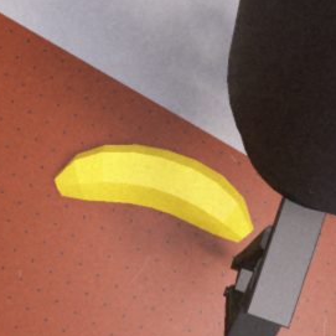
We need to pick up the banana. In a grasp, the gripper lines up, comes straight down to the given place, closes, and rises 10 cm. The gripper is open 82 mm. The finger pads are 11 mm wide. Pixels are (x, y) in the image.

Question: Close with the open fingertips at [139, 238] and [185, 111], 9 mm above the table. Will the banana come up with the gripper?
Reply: Yes.
